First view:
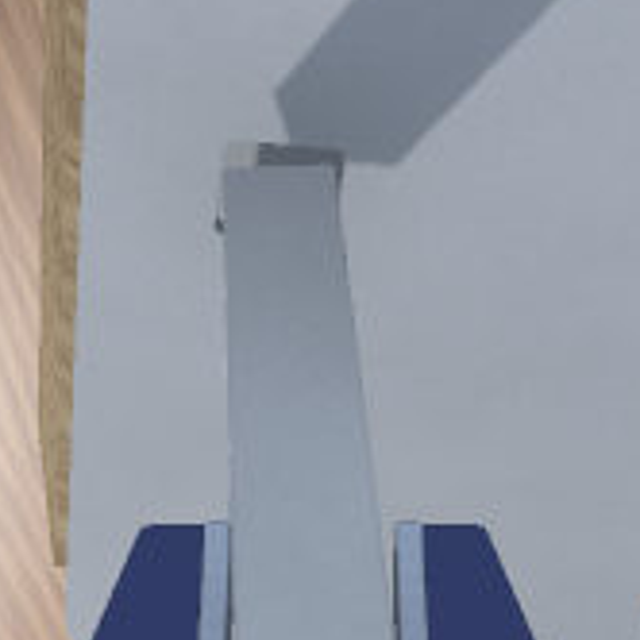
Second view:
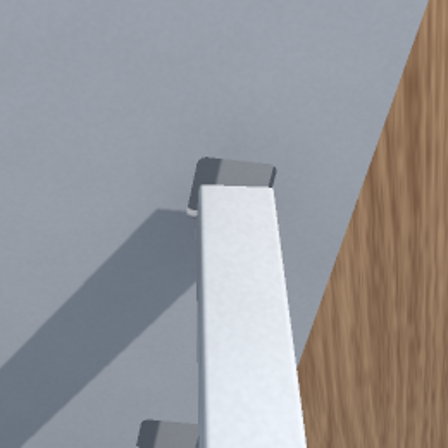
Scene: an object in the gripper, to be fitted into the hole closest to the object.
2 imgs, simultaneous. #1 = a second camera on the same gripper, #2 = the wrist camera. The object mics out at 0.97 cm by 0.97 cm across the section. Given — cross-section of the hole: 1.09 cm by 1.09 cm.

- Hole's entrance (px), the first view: [280, 193]
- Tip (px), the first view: [279, 214]
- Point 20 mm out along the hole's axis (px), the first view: [279, 352]
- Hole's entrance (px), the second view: [230, 192]
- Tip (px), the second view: [233, 211]
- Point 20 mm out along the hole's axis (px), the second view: [249, 307]
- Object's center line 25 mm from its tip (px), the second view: [246, 392]
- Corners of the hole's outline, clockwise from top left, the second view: [198, 156], [278, 165], [261, 226], [185, 217]
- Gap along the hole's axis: 3.4 mm
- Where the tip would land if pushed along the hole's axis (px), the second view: [230, 194]
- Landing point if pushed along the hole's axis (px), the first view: [279, 189]
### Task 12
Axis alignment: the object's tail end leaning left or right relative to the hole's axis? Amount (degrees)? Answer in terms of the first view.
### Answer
Right, 2.5°
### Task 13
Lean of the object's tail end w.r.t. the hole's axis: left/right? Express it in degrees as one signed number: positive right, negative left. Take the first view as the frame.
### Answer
2.5
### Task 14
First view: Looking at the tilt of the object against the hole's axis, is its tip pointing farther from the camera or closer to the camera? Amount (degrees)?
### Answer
Farther, 7.4°
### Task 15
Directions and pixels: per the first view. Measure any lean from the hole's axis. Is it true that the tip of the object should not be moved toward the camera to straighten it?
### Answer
No
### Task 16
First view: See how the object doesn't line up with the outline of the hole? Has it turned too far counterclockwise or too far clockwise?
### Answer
counterclockwise
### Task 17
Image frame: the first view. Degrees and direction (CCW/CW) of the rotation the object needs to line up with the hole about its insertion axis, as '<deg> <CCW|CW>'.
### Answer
7.5 CW
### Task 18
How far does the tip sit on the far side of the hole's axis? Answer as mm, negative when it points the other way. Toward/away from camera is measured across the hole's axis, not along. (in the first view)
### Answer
-0.5
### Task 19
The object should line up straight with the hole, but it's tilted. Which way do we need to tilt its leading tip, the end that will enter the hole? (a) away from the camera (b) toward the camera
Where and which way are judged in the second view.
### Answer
a
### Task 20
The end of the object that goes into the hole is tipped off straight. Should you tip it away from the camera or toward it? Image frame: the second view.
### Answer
away
